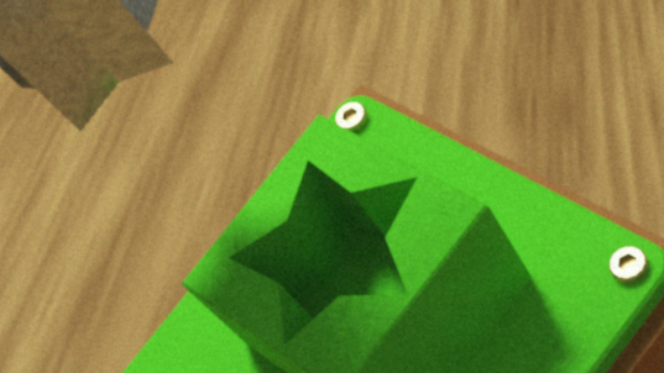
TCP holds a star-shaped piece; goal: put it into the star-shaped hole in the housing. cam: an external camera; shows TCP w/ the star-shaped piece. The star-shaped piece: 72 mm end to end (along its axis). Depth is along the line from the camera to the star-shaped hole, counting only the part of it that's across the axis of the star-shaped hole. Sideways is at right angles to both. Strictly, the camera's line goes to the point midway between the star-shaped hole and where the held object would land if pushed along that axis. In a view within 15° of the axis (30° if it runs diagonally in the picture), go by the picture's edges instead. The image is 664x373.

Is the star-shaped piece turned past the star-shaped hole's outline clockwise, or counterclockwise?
counterclockwise

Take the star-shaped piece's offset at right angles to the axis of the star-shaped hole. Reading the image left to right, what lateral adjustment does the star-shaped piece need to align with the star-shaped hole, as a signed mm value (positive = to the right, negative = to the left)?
+5.9 mm

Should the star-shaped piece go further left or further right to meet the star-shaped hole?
right

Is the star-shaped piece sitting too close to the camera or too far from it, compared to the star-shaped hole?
Too far

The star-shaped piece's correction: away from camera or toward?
Toward the camera.

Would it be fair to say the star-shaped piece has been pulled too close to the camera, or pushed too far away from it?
pushed
